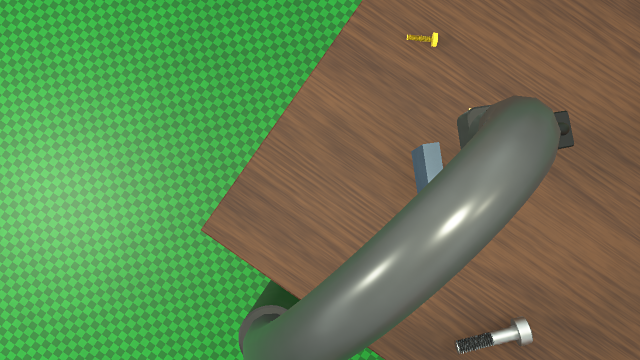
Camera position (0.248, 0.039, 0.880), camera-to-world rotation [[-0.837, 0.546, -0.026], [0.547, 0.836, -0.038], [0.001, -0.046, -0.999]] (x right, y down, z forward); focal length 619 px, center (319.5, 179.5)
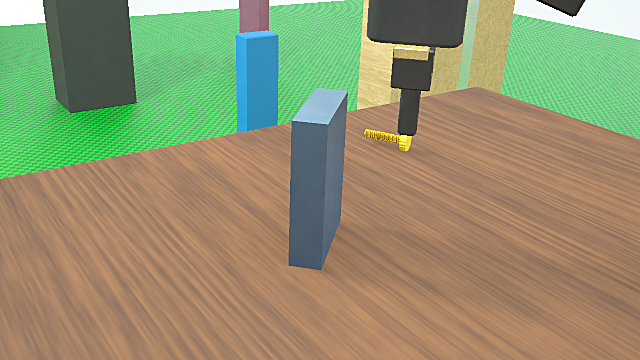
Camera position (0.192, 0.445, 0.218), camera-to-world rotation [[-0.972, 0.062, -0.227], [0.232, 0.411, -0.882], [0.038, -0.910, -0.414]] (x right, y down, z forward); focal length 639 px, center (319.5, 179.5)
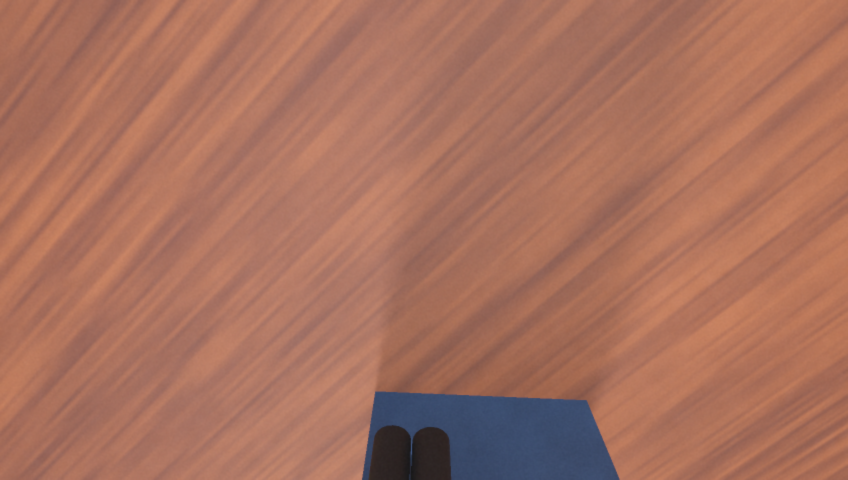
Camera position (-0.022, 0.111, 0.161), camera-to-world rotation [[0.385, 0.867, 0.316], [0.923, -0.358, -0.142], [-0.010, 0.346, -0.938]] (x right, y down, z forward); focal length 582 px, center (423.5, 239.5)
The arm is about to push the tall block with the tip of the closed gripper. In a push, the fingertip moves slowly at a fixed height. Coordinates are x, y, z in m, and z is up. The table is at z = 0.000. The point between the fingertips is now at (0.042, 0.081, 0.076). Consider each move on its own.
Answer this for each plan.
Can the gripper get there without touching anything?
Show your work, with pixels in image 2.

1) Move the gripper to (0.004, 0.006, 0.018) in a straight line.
Path of the gripper's tip: (406, 133) to (411, 167)
Height above the table: 0.076 m to 0.018 m
Nothing is in the way.
Answer: Yes.

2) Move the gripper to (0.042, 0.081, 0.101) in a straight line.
Path of the gripper's tip: (406, 133) to (410, 96)
Height above the table: 0.076 m to 0.101 m
Nothing is in the way.
Answer: Yes.

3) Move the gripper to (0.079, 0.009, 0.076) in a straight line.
Path of the gripper's tip: (406, 133) to (324, 101)
Height above the table: 0.076 m to 0.076 m
Nothing is in the way.
Answer: Yes.
